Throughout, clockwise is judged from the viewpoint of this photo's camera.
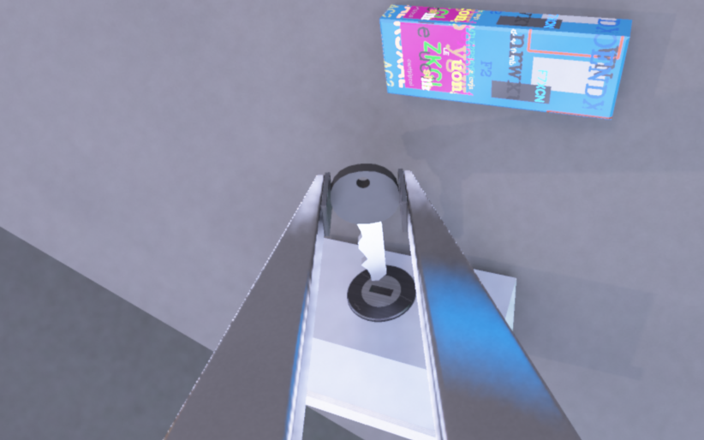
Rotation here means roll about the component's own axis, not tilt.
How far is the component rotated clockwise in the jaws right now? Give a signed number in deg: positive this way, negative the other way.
0
